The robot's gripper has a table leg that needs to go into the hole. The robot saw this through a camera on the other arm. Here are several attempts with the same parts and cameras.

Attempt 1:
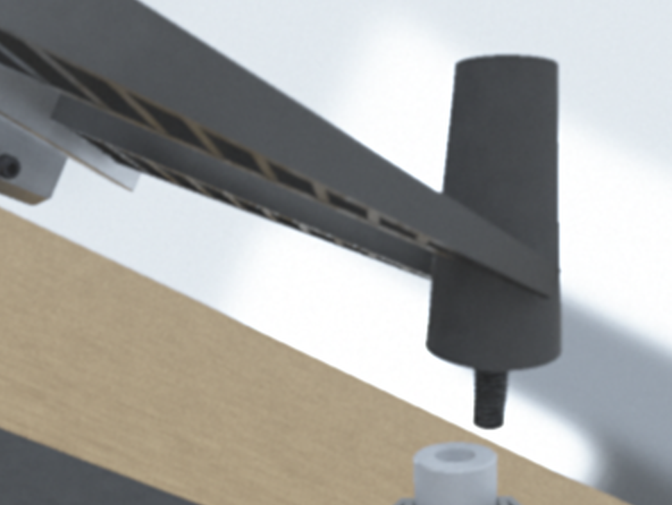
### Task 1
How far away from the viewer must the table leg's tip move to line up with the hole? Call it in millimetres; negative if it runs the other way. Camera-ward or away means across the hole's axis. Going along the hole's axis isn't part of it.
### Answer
-10
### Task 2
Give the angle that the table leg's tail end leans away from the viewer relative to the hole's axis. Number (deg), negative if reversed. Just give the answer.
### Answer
-12.7

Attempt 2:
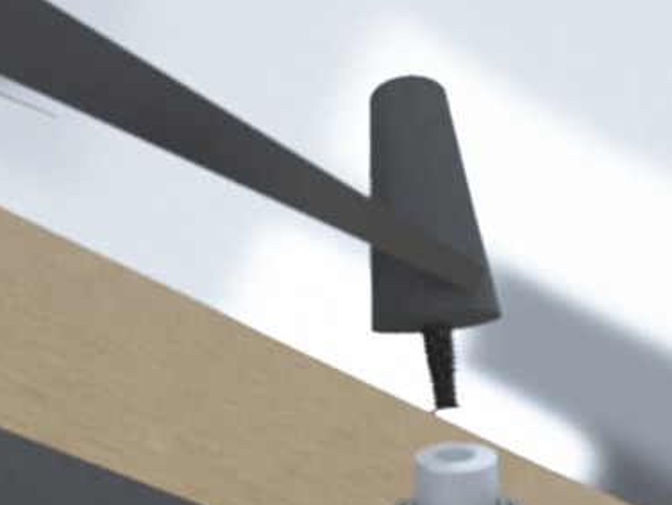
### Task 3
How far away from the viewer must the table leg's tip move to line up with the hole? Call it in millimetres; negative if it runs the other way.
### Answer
-5
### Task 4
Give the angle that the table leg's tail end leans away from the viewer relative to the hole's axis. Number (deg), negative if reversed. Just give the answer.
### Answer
13.0

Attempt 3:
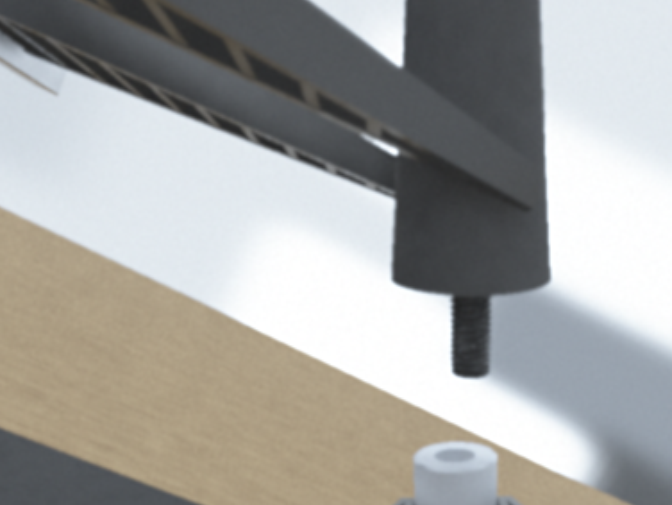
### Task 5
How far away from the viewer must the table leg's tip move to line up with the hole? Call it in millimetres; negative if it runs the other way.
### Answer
3
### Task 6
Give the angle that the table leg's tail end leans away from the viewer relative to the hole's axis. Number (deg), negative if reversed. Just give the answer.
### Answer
-13.4

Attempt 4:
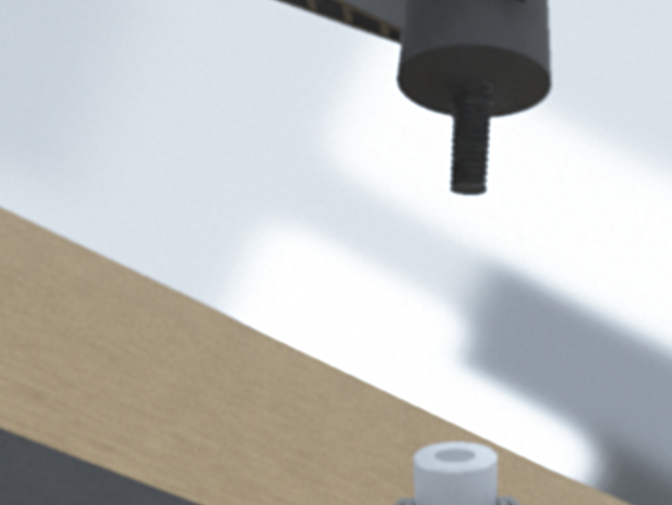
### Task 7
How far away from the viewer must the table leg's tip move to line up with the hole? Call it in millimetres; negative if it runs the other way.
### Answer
0
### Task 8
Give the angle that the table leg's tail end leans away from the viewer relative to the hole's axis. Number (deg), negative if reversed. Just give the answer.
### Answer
4.0

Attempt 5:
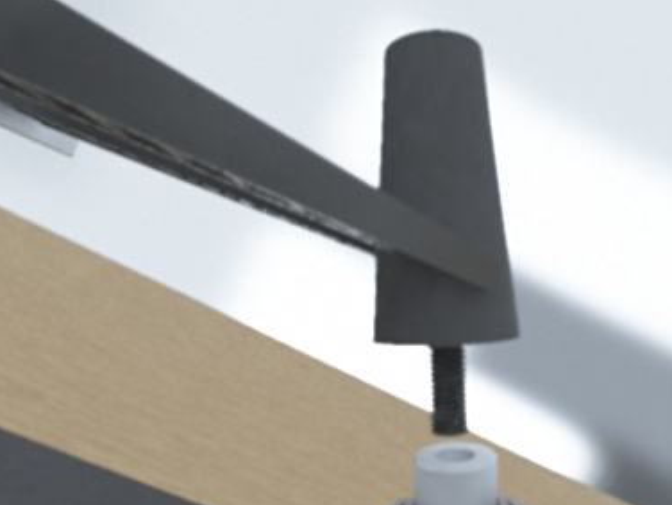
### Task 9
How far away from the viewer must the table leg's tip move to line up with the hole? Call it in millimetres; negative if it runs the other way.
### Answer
2
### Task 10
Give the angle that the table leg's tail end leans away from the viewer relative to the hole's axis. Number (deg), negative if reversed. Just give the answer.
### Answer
0.6

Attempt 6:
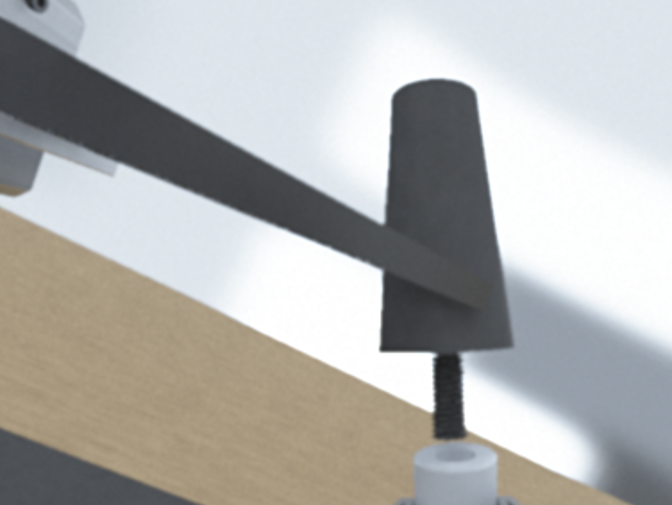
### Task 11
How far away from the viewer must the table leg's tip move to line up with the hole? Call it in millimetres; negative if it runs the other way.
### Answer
-4
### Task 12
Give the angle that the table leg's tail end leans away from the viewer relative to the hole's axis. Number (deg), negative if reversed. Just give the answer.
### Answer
4.5

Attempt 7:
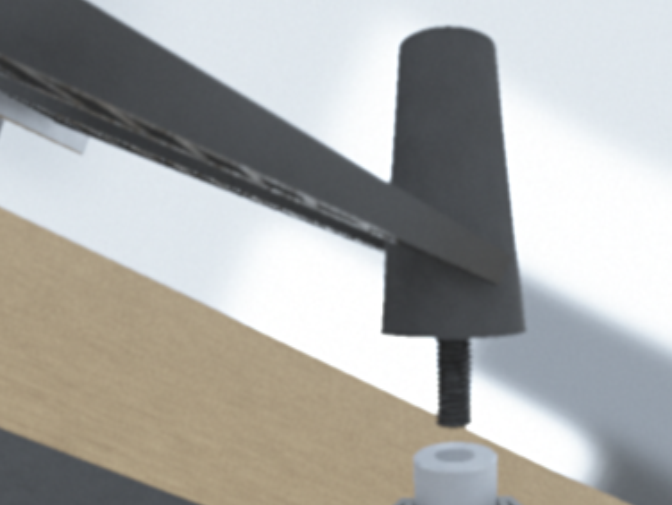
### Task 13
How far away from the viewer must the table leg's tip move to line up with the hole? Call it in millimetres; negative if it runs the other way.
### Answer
0
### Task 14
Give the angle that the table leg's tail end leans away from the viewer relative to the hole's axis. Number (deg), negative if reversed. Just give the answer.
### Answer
0.0

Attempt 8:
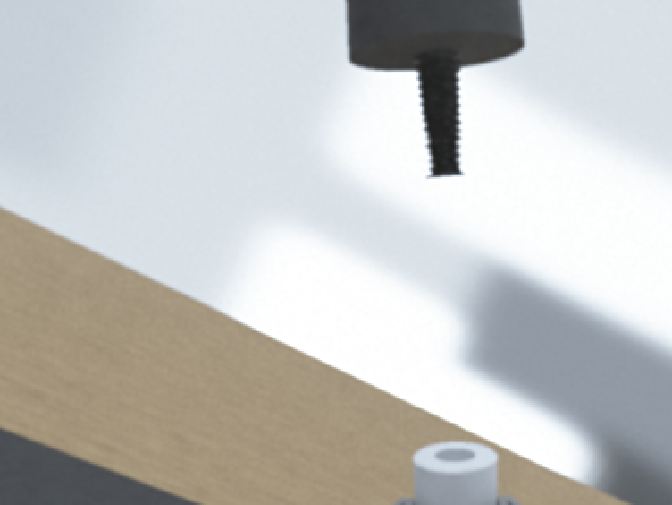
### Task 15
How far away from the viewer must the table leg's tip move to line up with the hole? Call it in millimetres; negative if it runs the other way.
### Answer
5
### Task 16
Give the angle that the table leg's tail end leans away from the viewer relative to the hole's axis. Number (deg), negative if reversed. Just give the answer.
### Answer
-12.8
